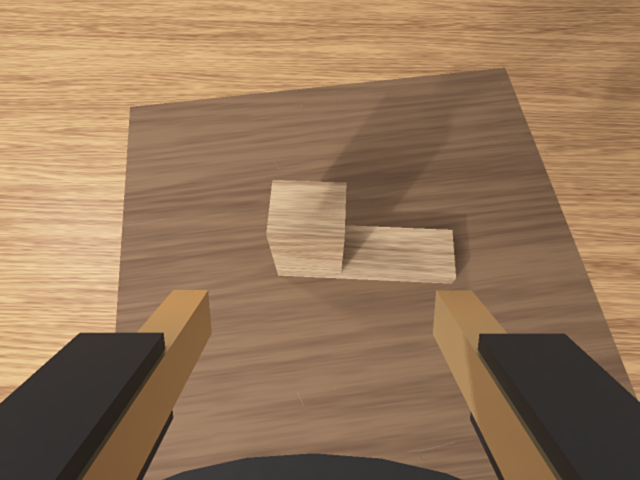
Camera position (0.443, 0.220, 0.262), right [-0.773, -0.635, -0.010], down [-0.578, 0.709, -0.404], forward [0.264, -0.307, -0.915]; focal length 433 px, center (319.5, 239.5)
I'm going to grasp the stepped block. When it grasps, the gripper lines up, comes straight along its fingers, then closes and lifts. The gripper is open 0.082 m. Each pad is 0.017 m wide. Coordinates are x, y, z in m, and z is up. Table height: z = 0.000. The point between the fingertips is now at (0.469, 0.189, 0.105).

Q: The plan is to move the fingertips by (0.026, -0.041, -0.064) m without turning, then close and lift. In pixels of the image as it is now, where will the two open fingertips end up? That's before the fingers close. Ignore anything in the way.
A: (258, 254) and (407, 254)

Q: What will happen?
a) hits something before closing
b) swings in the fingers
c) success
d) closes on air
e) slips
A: c

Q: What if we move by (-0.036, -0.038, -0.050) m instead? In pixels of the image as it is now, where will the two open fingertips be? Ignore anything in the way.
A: (344, 323) and (516, 323)
